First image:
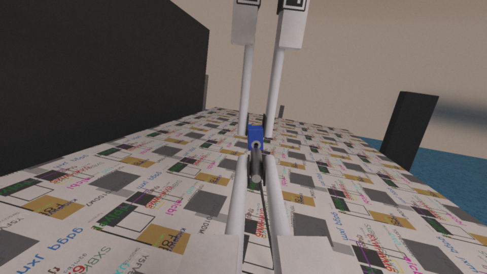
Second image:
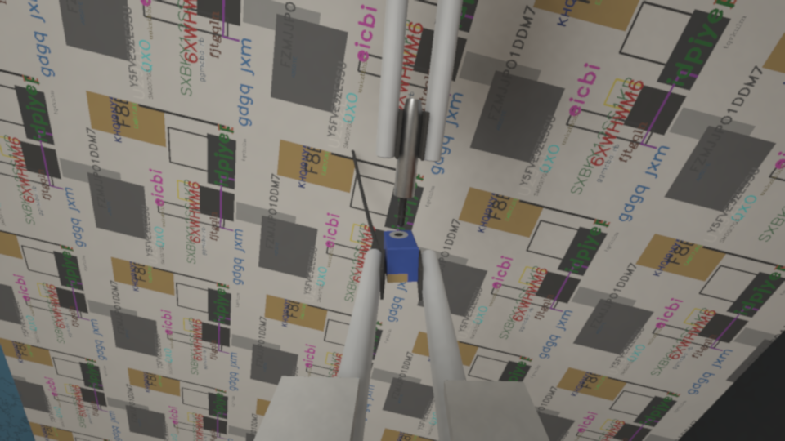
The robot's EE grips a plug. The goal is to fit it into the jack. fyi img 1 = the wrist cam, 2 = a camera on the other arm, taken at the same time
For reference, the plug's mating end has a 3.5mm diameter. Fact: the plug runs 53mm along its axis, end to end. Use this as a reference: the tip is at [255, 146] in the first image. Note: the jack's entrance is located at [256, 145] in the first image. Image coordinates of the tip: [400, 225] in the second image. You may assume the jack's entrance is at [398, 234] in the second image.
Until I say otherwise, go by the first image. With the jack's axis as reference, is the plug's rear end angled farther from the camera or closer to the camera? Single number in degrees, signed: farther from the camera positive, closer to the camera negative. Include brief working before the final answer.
If it were straight, the plug would be seen about 23° from end-on
It's seen about 22° from end-on
Its rear end leans 23 - 22 = 1° closer to the camera, so its tip points farther from the camera
Answer: -1
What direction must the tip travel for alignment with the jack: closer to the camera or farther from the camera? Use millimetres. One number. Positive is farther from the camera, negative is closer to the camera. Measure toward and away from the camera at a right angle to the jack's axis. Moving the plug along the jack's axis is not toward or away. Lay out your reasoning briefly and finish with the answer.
The first image: tip at [255, 146], jack at [256, 145]
The second image: tip at [400, 225], jack at [398, 234]
Let g be the gap along the axis, d the offset away from the first image's camera, and s the offset to the right in the first image
s ≈ -0.5 mm
In the first image it looks 0.9 mm out along the axis: 0.39 g + 0.92 d = 0.9
In the second image it looks 4.1 mm out along the axis: 0.92 g + 0.37 d - 0.12 s = 4.1
Solving: g = 4.8 mm, d = -1.1 mm
Answer: 1.1
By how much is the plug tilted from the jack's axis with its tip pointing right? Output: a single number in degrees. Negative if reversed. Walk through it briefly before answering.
Tip at [255, 146]
50 mm back along its center line: [256, 176]
If it were straight, that would be at [263, 176]
The difference has a component of 6.5 px left
At about 1.61 px/mm, that's 6.5 / 1.61 = 4.0 mm
Its rear end leans asin(4.0 / 50) = 5° that way, so its tip points right
Answer: 5
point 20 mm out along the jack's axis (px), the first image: [258, 154]
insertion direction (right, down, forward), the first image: [-0.03, -0.34, 0.94]
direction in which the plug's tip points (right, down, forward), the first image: [0.05, -0.34, 0.94]
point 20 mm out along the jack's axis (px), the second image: [399, 191]
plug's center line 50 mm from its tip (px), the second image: [413, 106]
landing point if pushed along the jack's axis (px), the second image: [400, 235]
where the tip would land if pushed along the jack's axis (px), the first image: [255, 144]
